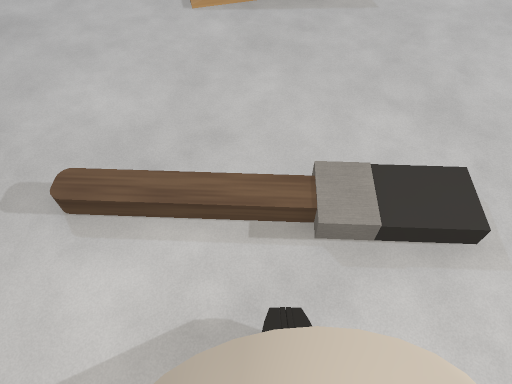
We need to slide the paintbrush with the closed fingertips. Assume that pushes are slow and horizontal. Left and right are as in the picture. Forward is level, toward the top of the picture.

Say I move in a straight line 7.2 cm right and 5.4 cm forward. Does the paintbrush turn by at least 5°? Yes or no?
Yes

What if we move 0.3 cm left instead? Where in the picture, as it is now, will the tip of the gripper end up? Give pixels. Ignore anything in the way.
[276, 318]

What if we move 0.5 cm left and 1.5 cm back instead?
[273, 363]

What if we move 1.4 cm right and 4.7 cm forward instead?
[312, 210]

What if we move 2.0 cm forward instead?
[282, 267]
